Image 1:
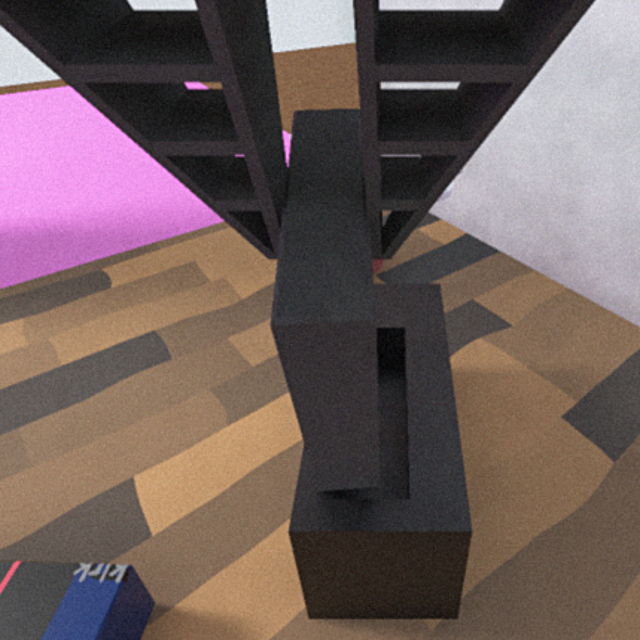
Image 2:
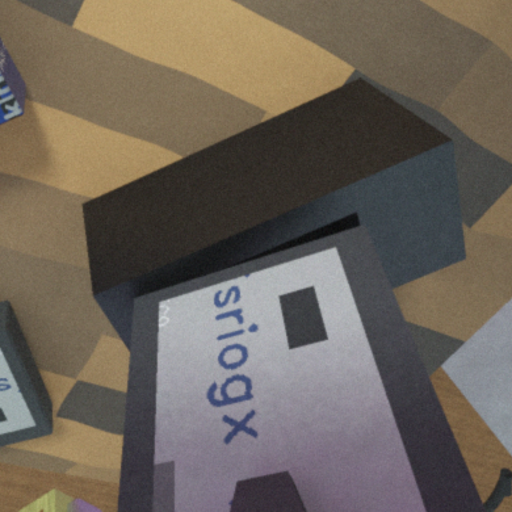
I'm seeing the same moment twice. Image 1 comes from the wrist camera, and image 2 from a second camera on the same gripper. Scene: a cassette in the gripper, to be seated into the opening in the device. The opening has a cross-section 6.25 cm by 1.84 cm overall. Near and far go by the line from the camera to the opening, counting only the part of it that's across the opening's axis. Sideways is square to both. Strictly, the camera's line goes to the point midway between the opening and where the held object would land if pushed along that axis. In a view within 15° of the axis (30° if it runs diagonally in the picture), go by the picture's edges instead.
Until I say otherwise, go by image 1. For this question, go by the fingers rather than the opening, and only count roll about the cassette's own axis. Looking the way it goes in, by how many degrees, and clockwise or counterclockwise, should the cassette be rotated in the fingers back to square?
It should be rotated 4.7° clockwise back to square.
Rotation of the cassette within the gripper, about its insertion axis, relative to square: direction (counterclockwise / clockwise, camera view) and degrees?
counterclockwise, 4.7°
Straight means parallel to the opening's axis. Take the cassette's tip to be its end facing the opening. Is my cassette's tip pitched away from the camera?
Yes.
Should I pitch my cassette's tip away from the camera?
No.
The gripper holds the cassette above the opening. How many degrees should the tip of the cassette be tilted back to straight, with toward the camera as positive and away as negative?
+13.0°
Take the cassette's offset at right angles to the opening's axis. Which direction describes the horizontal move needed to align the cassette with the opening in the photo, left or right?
Right
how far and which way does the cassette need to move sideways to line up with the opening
7.7 mm right
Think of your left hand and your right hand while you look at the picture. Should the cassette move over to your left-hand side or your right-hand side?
It should move over to the right-hand side.
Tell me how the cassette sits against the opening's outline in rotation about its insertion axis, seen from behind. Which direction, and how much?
Counterclockwise, 4.8 degrees
